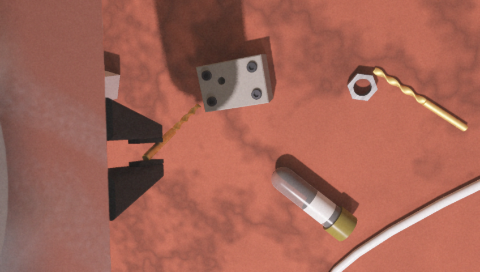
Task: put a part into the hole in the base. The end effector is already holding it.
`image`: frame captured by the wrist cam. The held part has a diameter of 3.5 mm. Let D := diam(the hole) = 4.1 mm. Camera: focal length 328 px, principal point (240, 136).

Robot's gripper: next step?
Swing the part's tail end 13° toward the top of the picture and 10° toward the viewer, pivoting on its leading end. Shift the part 8.3 mm toward the top of the picture and 17.3 mm toward the viewer. Then guide it straight in.
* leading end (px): (198, 105)
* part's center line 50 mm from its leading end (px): (150, 153)
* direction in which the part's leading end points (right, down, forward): [0.31, -0.48, 0.82]
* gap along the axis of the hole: 0.4 mm
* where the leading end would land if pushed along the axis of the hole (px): (198, 105)
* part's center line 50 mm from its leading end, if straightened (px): (154, 124)
